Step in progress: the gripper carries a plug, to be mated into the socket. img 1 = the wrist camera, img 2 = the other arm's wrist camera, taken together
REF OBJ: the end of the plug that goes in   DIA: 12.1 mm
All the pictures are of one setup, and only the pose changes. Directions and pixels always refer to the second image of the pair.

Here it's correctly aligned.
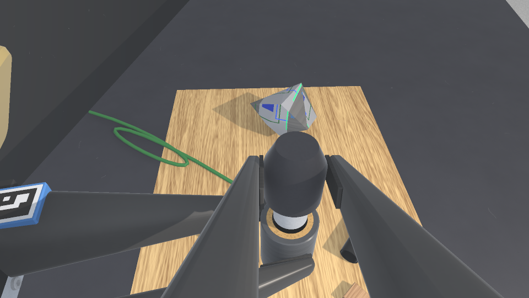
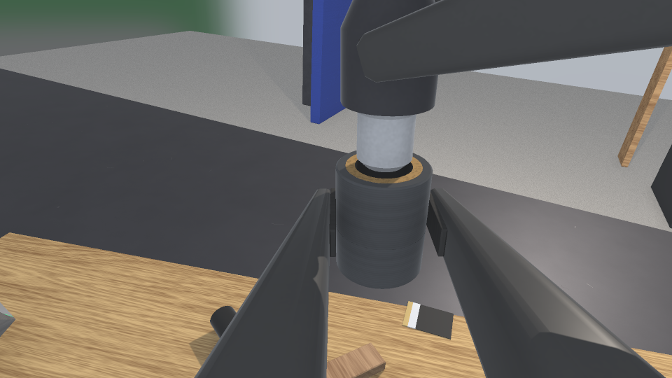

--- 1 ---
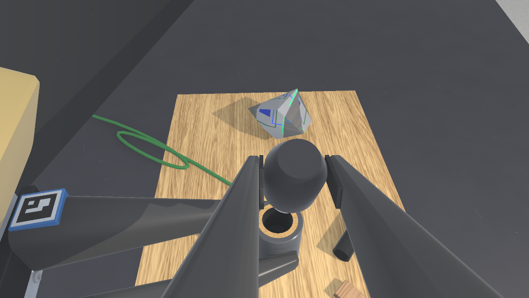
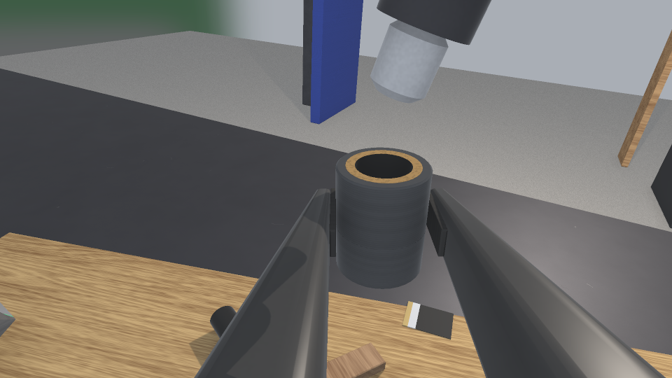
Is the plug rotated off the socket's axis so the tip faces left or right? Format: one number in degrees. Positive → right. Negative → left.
-19

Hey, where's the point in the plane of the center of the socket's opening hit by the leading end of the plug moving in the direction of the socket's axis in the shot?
(390, 161)

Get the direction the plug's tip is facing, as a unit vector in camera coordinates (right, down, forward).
[-0.32, 0.82, 0.48]

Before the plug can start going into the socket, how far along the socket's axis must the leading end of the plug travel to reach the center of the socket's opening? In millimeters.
15.4 mm

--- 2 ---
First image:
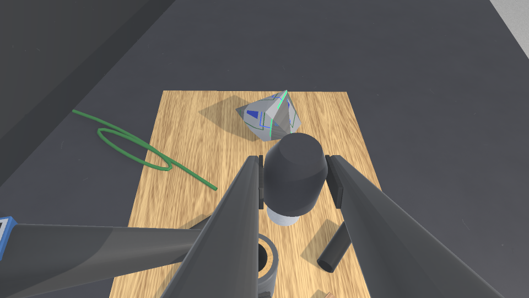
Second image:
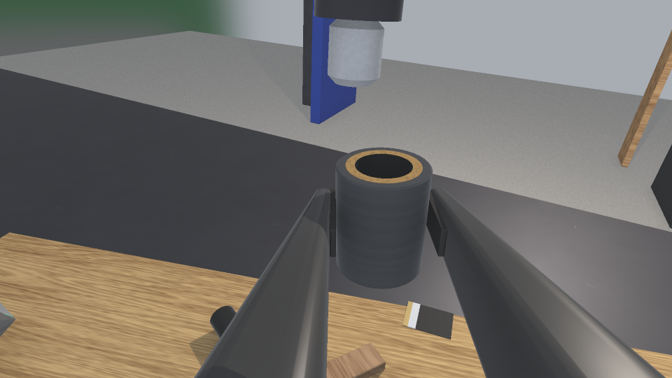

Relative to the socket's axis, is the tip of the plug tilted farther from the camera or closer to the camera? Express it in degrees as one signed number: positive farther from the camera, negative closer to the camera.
-3

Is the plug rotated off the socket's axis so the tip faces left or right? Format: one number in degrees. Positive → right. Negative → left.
-3

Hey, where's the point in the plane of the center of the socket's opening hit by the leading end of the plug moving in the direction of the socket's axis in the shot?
(352, 142)

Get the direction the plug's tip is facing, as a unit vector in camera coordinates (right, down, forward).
[-0.05, 0.90, 0.43]

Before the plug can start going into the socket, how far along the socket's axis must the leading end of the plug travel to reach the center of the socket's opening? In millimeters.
14.8 mm

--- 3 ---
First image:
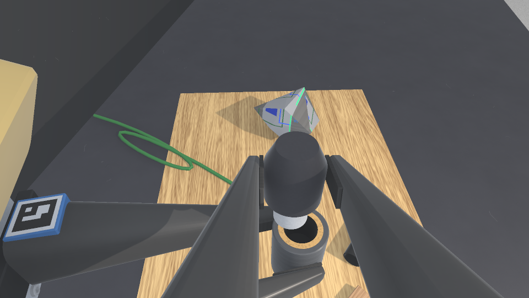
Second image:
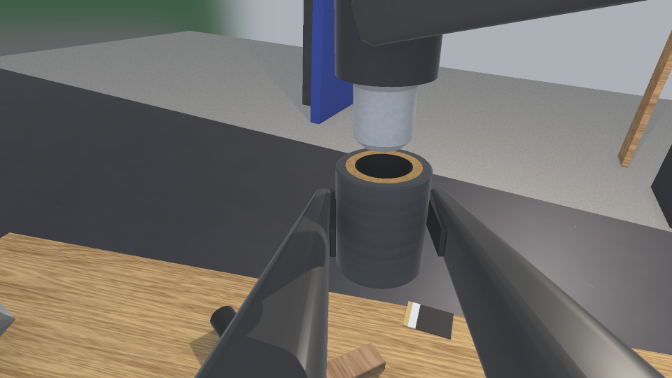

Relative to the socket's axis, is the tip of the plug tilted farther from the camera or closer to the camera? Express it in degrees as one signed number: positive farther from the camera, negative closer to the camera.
0

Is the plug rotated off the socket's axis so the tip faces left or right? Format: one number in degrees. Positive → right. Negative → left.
0

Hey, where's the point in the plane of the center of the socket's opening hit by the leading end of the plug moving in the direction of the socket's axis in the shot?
(380, 174)

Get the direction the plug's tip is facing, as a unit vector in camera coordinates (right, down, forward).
[0.01, 0.88, 0.48]

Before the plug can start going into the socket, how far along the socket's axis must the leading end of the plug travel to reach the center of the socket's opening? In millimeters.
6.9 mm
